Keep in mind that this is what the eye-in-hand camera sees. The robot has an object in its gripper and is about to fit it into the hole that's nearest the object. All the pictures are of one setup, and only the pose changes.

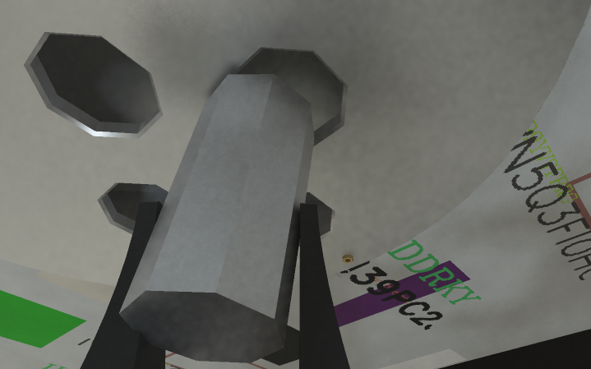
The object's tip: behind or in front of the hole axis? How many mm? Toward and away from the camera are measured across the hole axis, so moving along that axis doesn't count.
5.5 mm behind
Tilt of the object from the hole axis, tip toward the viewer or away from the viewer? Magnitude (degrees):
0.6° away
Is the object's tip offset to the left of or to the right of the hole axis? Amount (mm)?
6.7 mm left
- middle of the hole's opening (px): (288, 103)
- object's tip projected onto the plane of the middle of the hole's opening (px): (262, 114)

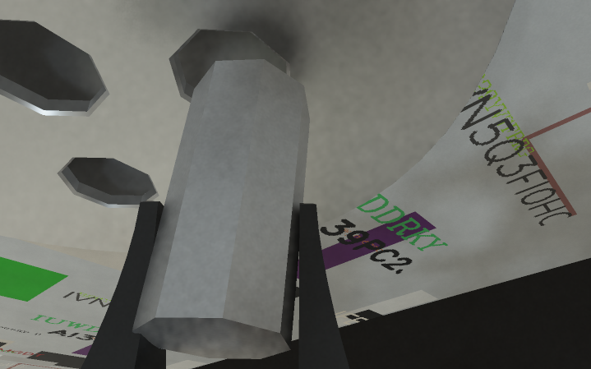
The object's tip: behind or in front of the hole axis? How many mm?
2.0 mm in front
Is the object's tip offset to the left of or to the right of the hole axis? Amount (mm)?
6.0 mm right
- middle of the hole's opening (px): (233, 80)
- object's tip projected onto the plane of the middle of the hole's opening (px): (255, 78)

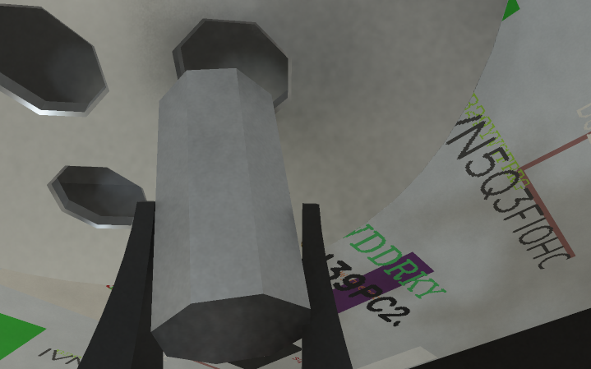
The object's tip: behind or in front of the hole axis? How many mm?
5.8 mm behind
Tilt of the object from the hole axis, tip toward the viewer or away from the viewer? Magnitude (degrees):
1.4° toward
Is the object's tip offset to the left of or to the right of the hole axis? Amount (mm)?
2.1 mm left
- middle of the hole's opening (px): (234, 77)
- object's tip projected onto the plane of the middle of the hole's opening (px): (224, 93)
